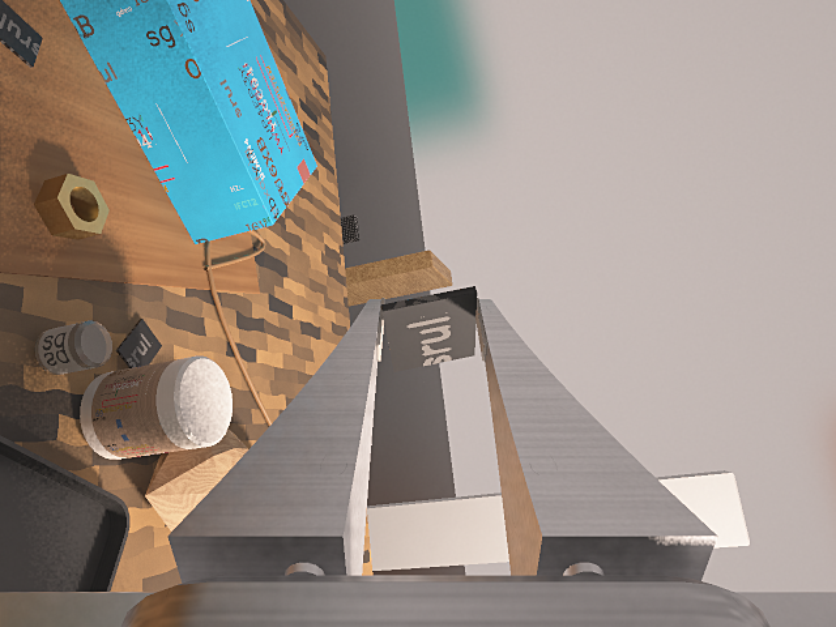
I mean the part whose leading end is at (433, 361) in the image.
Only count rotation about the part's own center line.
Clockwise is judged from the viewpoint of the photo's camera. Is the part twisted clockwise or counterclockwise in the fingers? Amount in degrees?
counterclockwise, 11 deg
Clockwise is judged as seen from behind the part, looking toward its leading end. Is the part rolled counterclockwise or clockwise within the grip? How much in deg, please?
counterclockwise, 11 deg
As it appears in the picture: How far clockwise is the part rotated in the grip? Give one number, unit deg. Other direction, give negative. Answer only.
-11
